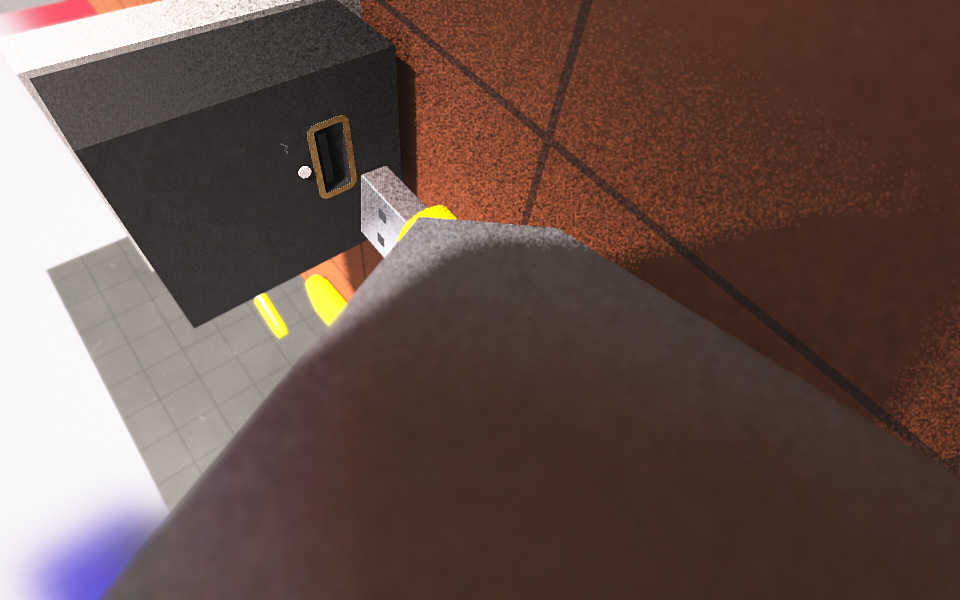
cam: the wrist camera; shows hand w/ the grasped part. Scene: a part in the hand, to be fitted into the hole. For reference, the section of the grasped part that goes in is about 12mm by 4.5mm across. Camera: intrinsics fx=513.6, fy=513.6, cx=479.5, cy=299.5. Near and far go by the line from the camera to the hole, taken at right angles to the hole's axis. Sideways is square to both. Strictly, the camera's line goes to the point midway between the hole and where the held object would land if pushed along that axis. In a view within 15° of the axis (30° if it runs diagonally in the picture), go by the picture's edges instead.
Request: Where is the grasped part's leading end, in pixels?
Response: (372, 199)

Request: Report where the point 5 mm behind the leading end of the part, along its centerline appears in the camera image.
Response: (391, 219)

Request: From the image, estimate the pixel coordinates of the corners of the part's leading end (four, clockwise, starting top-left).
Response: (360, 173), (386, 164), (383, 220), (360, 231)

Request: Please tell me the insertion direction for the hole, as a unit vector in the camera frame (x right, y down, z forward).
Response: [-0.64, -0.65, 0.40]

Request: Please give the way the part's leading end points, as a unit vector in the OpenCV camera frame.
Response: [-0.64, -0.69, 0.34]

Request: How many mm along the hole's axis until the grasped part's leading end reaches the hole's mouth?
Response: 11 mm

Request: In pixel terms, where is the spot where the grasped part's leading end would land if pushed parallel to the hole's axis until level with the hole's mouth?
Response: (333, 159)

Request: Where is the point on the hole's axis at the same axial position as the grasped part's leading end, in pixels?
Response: (372, 198)

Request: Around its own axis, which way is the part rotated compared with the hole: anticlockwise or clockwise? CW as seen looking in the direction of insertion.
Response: clockwise

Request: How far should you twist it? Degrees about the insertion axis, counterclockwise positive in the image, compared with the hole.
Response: +4

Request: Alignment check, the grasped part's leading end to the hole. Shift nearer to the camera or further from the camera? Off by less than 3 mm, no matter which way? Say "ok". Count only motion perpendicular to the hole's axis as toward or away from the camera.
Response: ok

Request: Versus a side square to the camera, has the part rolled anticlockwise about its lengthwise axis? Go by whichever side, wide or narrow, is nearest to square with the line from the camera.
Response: no

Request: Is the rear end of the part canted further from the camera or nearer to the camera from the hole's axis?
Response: further

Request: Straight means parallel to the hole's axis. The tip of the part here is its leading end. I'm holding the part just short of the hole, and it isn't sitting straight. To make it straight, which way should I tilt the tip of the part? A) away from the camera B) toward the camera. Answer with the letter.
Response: A

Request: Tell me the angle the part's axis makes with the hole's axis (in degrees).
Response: 4 degrees
